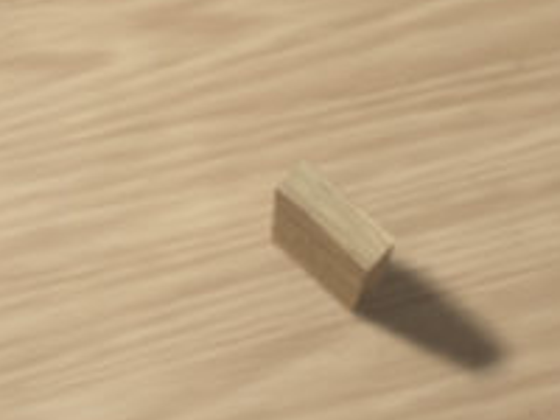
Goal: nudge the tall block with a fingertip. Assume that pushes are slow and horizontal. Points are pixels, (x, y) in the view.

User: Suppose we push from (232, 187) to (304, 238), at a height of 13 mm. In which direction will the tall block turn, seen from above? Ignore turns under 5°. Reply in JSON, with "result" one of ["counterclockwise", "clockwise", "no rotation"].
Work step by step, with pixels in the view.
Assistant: In the view, it goes mostly right.
The center of mass is at (329, 240). Projected to the push's height, it's at (324, 257).
The push's line passes through the center of mass.
Pushing right, through the center of mass, slides it with almost no turn.
Answer: {"result": "no rotation"}
